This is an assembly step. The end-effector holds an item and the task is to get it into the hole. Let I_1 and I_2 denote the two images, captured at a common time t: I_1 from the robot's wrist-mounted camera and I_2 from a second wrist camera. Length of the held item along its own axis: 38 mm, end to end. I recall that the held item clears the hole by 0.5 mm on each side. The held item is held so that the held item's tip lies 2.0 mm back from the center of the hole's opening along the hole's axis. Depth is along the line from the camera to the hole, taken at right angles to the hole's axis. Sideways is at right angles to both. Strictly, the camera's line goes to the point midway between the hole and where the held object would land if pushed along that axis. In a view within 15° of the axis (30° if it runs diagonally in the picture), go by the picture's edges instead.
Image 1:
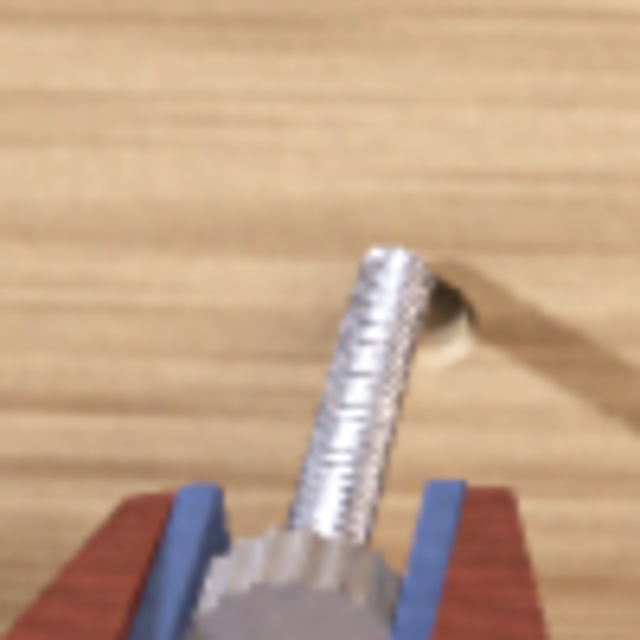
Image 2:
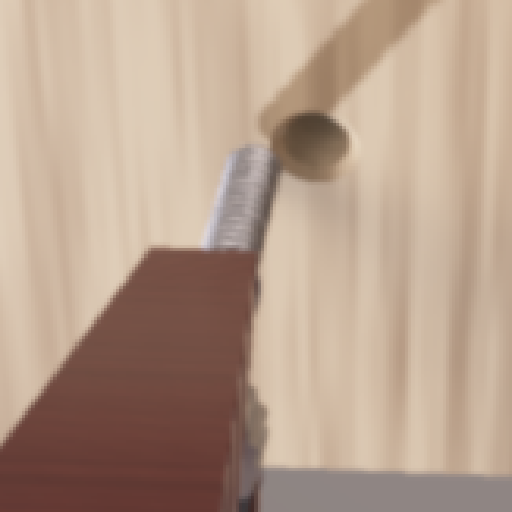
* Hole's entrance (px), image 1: (419, 321)
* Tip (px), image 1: (395, 275)
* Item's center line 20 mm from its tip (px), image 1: (346, 463)
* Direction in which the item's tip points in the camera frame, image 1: [-0.03, -0.46, 0.89]
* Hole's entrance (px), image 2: (315, 147)
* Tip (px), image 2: (254, 165)
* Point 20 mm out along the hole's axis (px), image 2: (283, 299)
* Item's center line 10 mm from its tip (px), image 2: (236, 233)
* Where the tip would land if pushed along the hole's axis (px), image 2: (258, 151)
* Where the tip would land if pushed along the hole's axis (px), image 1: (401, 258)
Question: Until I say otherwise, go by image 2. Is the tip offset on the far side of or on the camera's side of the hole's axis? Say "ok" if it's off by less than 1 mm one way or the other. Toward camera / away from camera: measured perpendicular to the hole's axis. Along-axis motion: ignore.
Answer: Far side
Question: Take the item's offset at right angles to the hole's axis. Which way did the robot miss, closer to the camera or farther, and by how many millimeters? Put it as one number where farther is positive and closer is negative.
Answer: +2 mm
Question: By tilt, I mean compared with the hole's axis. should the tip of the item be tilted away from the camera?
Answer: no
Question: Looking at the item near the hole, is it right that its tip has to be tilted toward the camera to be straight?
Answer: Yes
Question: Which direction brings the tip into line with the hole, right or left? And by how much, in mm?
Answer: 5 mm right
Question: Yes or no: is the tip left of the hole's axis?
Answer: Yes
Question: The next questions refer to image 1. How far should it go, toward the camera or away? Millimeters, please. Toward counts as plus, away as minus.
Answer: -4 mm
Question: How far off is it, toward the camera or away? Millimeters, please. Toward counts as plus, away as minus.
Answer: +4 mm
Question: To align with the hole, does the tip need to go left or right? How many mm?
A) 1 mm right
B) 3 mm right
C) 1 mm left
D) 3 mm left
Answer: B
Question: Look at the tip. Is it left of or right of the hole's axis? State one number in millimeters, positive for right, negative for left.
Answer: -3
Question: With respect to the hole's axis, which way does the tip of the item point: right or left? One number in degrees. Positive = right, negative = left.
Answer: -3.7
